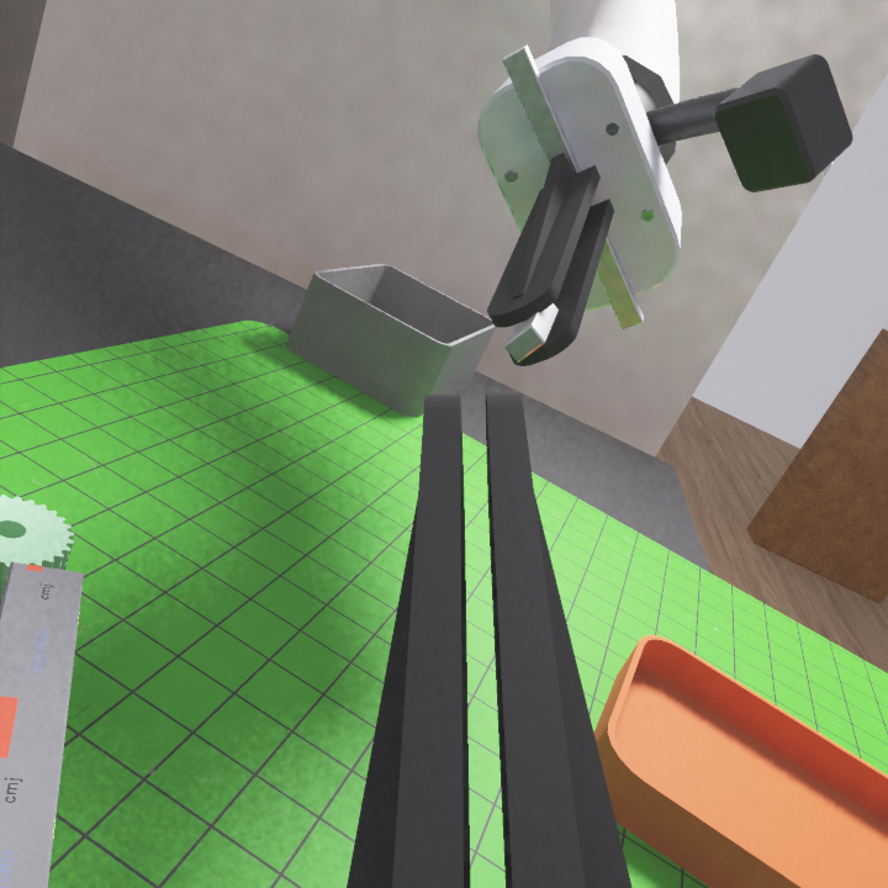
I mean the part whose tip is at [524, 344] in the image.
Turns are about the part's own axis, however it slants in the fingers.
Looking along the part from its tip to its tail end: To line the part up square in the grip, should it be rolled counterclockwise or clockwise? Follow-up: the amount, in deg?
clockwise, 15°
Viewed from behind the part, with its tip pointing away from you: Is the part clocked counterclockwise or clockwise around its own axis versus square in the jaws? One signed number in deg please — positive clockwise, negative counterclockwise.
15
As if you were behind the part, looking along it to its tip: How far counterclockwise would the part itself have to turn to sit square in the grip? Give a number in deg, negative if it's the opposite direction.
15
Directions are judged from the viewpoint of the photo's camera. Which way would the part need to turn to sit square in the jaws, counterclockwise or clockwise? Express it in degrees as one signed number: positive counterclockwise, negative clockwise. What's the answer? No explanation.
-15
